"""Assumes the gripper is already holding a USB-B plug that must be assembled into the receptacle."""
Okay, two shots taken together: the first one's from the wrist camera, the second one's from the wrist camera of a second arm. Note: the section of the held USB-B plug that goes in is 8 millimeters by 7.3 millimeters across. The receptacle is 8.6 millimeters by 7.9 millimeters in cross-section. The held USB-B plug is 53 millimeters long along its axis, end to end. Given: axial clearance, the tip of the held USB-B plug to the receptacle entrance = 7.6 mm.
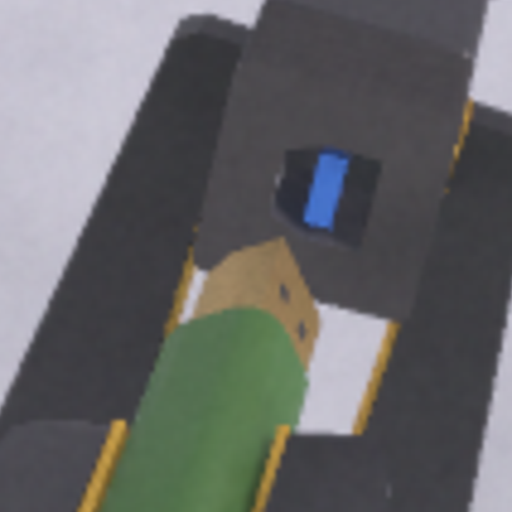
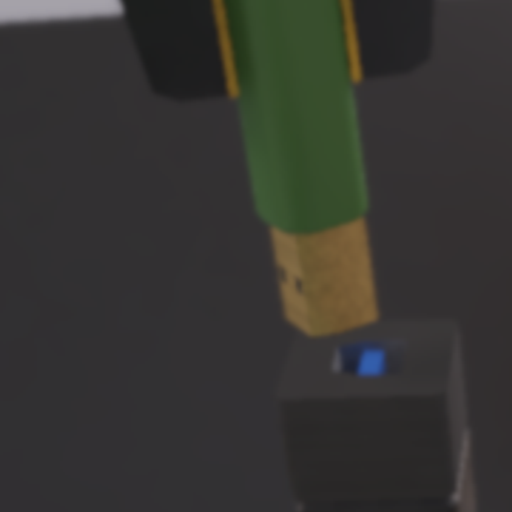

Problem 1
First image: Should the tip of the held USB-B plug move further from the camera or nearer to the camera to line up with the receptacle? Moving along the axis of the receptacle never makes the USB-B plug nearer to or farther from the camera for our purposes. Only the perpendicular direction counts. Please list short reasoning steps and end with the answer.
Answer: The first image: tip at (262,290), receptacle at (324,195)
The second image: tip at (329,318), receptacle at (369,357)
Let g be the gap along the axis, d the offset away from the first image's camera, and s the offset to the right in the first image
s ≈ -2.4 mm
In the first image it looks 8.8 mm out along the axis: 0.44 g + 0.9 d + 0.01 s = 8.8
In the second image it looks 4.5 mm out along the axis: 0.9 g - 0.42 d - 0.09 s = 4.5
Solving: g = 7.6 mm, d = 6.1 mm
Answer: Nearer
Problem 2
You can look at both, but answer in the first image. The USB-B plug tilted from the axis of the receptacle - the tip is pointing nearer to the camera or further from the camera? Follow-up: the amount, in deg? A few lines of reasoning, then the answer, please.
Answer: If it were straight, the USB-B plug would be seen about 28° from end-on
It's seen about 30° from end-on
Its back end leans 30 - 28 = 2° further from the camera, so its tip points nearer to the camera
Answer: Nearer, 2°
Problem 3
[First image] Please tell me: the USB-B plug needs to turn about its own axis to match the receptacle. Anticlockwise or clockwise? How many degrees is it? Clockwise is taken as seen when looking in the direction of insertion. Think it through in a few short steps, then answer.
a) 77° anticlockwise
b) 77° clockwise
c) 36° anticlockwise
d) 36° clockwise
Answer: Across its tip, its midline runs from (220,303) to (303,277)
Matched to the receptacle, that would run from (217,278) to (306,302)
So it's rolled about 36° anticlockwise
Answer: d
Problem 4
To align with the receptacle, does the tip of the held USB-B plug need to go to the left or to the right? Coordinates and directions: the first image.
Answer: Right
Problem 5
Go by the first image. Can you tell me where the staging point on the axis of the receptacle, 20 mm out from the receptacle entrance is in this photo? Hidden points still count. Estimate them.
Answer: (290,305)
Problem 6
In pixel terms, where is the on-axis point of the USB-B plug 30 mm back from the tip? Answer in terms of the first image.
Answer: (194,490)
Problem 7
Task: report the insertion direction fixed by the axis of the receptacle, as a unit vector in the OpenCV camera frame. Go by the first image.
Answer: [0.05, -0.49, 0.87]
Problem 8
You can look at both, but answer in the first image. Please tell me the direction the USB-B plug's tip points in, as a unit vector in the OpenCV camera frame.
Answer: [0.06, -0.51, 0.86]
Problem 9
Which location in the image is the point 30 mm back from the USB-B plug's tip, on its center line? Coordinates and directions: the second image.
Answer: (286,39)
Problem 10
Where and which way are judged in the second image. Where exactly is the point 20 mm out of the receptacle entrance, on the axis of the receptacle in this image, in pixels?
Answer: (348,187)
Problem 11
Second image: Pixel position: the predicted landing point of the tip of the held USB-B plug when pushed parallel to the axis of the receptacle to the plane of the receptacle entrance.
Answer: (338,382)
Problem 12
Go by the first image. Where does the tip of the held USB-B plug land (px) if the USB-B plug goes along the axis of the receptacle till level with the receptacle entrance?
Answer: (275,249)
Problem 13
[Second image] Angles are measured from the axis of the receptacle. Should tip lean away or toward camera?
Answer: toward
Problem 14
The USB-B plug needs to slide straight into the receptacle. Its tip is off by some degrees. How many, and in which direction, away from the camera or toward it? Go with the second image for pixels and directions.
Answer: 2 degrees, away from the camera.
